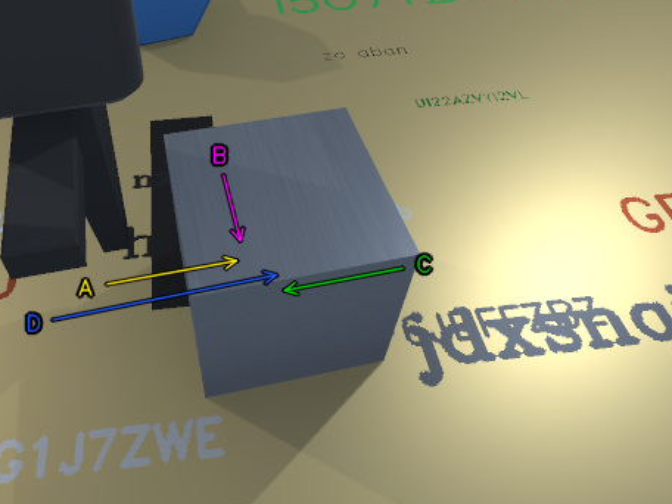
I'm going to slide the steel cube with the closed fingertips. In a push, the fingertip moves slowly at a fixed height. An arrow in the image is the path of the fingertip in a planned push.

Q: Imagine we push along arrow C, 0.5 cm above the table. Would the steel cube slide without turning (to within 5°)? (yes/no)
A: yes
